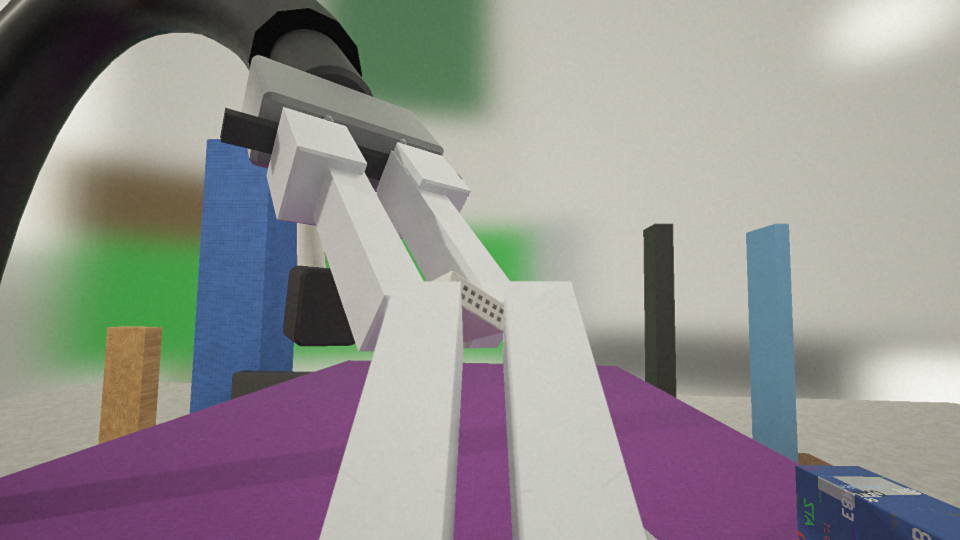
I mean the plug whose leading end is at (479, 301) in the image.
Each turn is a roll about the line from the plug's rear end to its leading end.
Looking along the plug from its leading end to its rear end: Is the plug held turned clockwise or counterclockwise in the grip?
clockwise
